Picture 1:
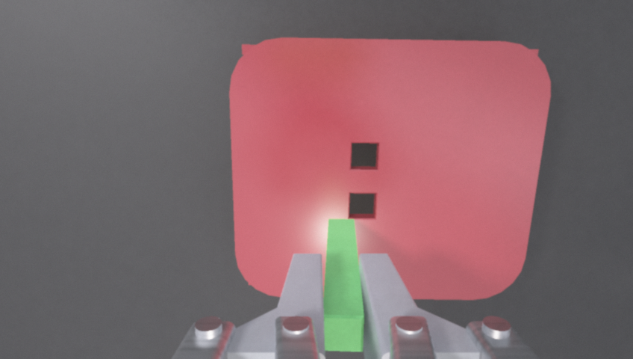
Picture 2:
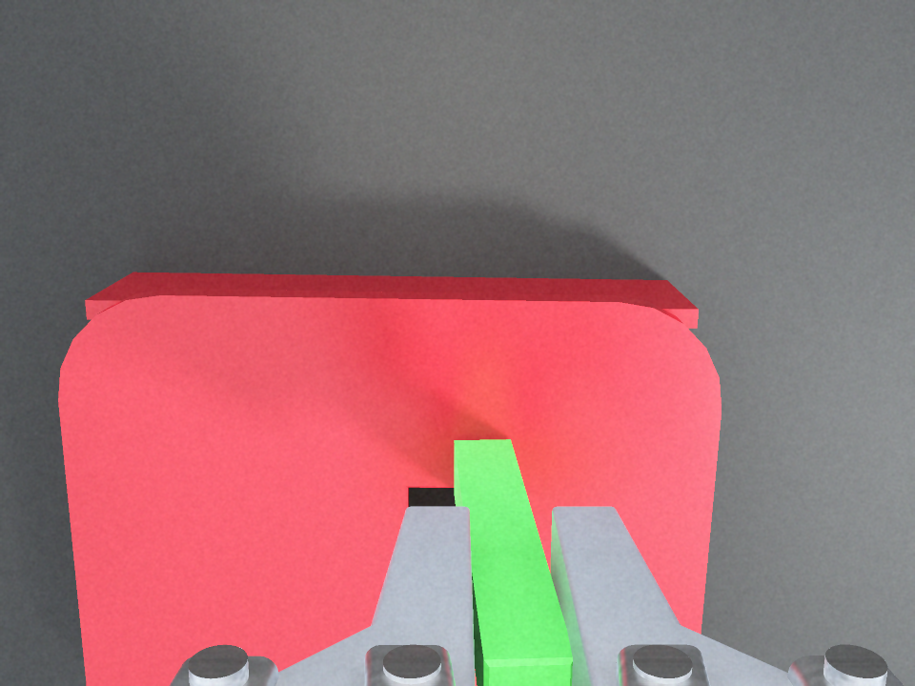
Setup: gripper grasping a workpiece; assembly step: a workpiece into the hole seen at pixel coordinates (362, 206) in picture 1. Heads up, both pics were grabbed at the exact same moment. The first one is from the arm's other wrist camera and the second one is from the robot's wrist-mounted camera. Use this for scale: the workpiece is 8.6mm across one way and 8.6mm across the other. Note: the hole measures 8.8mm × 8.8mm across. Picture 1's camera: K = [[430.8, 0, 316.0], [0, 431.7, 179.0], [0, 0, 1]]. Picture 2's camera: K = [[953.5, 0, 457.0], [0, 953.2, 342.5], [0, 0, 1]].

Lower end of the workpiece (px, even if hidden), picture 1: [341, 230]
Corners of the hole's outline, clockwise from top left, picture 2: [407, 488], [464, 489], [463, 540], [407, 540]
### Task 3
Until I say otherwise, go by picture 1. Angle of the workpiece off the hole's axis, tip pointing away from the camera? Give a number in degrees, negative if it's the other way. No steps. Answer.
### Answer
1
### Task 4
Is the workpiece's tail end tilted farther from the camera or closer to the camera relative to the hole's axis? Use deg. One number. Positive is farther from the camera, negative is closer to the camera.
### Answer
-1
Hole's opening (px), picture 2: [435, 514]
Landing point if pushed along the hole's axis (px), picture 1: [341, 230]
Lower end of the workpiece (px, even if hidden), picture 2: [481, 465]
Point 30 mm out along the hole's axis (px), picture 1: [374, 242]
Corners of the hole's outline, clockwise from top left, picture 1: [349, 193], [376, 193], [375, 218], [349, 218]
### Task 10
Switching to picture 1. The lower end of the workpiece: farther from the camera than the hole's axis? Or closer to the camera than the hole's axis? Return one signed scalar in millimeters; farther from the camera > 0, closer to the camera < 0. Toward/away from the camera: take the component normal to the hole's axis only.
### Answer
7
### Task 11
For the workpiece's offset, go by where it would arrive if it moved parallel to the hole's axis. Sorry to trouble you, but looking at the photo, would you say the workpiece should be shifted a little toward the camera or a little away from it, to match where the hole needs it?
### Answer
toward
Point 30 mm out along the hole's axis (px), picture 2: [431, 618]
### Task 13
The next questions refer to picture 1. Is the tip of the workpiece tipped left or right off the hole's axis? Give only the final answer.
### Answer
Right
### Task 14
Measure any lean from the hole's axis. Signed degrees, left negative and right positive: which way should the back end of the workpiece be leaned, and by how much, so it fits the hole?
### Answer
+3°
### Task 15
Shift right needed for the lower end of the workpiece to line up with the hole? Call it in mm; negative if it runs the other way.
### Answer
9
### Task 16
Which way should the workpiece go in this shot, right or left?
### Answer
It should go right.
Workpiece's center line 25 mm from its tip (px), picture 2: [497, 540]
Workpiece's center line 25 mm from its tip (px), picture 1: [341, 263]
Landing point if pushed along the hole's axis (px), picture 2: [481, 464]
